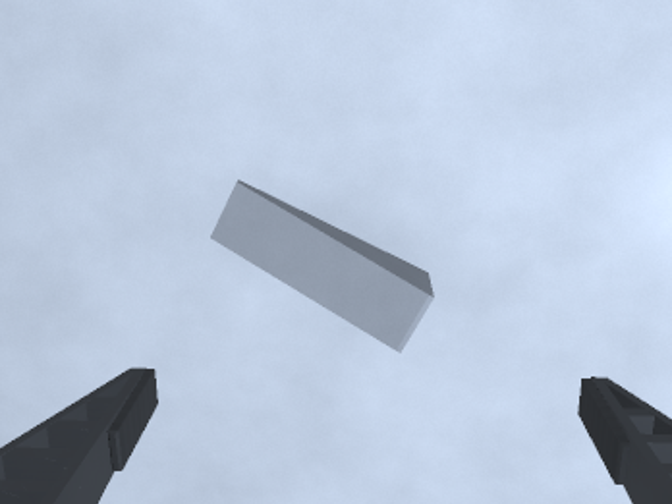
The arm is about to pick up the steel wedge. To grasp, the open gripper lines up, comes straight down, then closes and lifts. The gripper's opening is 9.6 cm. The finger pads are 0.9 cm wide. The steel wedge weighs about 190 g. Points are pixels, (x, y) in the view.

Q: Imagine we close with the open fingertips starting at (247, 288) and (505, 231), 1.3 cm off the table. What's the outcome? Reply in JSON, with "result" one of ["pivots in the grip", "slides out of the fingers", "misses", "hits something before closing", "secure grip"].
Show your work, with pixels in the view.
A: Way in: clear.
The fingers overlap it by 0.4 cm from their tips.
They meet a corner or a slope.
That's too steep for friction to hold.
Answer: {"result": "slides out of the fingers"}
